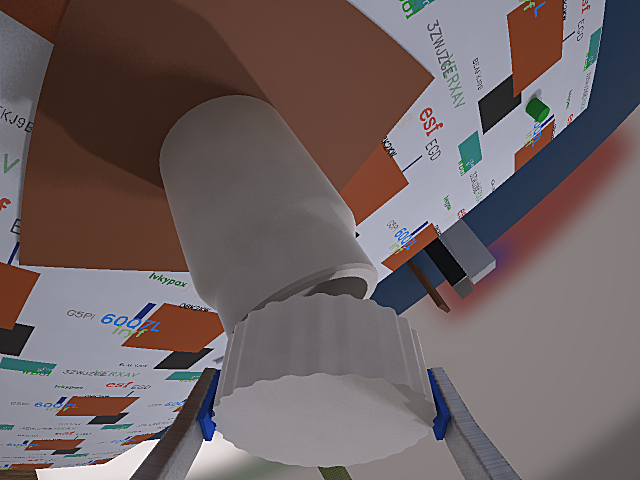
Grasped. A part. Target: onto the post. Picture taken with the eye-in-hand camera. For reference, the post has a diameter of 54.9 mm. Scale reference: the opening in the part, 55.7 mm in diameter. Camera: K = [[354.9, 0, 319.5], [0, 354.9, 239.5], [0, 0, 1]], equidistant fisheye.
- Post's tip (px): (309, 318)
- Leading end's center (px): (323, 363)
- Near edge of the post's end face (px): (294, 288)
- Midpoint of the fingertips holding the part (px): (323, 384)
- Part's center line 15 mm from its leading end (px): (324, 405)
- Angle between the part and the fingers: 19°
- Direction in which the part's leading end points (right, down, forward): [0.00, -0.57, 0.82]
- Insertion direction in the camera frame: [-0.46, -0.74, 0.50]
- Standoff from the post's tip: 17 mm
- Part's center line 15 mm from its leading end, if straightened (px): (347, 405)
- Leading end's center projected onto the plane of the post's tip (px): (299, 318)

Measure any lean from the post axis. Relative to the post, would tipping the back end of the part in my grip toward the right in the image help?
Yes

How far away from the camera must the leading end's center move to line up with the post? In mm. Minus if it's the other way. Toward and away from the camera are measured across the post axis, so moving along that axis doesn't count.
4

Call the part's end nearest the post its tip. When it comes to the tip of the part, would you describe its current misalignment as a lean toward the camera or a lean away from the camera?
Away

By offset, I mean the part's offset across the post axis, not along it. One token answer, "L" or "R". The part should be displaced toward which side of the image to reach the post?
R

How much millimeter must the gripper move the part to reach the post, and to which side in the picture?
3 mm to the right
